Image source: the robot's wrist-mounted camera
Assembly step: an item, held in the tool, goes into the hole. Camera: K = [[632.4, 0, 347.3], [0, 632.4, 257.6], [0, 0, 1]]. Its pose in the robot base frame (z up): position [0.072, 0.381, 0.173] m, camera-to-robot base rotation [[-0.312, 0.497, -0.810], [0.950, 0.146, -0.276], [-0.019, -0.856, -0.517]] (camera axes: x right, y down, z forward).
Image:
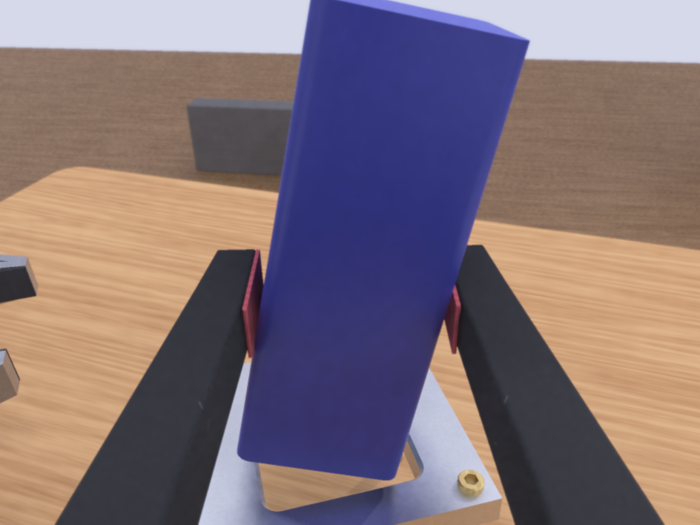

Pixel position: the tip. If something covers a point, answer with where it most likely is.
(319, 416)

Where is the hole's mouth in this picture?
(329, 433)

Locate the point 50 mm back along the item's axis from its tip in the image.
(359, 241)

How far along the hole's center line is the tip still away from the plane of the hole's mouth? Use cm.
0.58 cm

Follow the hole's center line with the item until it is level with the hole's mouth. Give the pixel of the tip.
(320, 433)

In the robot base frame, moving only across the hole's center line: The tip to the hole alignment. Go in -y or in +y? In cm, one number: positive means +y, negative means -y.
0.22

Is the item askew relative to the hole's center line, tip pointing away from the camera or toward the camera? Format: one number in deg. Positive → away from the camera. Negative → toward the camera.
-5

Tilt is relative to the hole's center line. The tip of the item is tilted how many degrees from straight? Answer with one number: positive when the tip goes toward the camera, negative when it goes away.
+5°

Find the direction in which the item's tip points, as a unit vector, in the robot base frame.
[0.16, -0.17, -0.97]

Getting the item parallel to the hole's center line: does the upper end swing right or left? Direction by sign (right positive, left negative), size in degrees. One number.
-13

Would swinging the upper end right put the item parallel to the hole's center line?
No

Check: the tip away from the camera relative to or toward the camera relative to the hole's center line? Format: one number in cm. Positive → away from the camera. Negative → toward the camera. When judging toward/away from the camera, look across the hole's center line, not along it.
0.02

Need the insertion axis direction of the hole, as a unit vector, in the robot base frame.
[0.00, 0.00, -1.00]

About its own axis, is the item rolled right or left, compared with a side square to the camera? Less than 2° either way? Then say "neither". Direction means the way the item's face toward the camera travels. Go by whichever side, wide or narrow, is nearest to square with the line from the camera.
Right

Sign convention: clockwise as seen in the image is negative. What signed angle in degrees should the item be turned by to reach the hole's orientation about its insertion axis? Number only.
14

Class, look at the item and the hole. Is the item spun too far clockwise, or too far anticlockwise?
clockwise

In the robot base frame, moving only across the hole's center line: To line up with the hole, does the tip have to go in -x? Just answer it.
Yes
